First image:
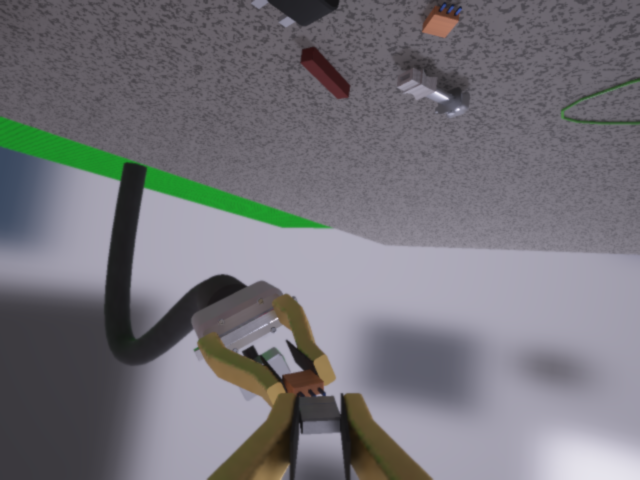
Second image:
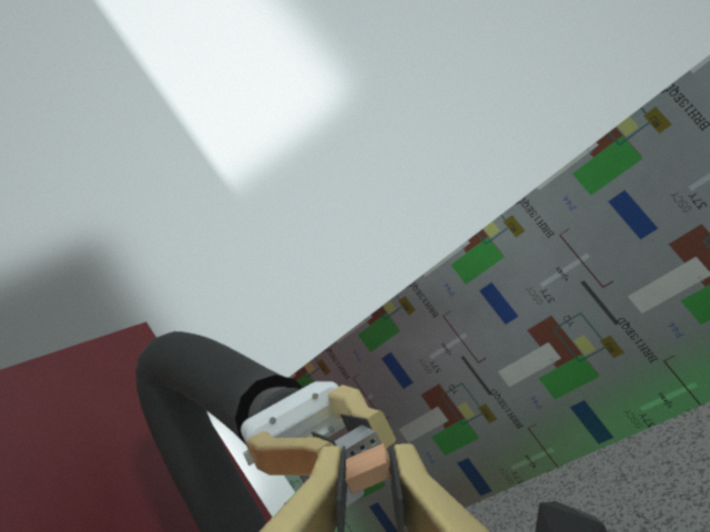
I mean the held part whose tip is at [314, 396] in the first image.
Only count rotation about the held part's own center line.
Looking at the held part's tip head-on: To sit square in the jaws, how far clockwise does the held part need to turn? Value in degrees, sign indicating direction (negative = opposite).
-22
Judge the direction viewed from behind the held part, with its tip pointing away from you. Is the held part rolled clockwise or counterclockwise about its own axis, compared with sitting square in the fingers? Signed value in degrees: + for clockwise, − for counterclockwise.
-22
